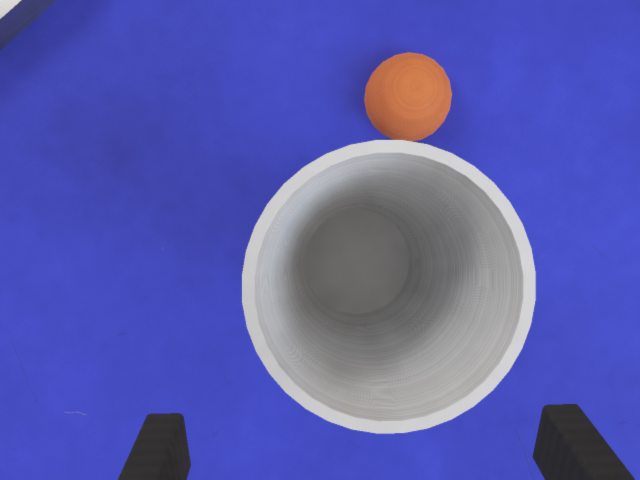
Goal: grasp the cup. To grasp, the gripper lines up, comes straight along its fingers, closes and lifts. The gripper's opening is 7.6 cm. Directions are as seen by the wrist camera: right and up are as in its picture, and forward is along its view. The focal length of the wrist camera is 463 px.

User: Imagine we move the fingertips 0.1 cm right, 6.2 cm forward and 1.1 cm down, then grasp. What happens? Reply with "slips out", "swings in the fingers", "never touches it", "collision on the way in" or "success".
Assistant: slips out

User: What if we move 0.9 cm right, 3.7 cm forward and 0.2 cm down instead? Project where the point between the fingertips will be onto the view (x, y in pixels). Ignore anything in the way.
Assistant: (383, 390)

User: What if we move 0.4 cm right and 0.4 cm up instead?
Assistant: (381, 418)

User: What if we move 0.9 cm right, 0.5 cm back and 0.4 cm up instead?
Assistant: (407, 425)

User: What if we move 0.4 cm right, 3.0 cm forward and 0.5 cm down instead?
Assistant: (368, 409)

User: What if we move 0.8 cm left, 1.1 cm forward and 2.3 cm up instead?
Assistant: (327, 319)

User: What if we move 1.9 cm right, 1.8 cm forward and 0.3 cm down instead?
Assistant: (430, 417)
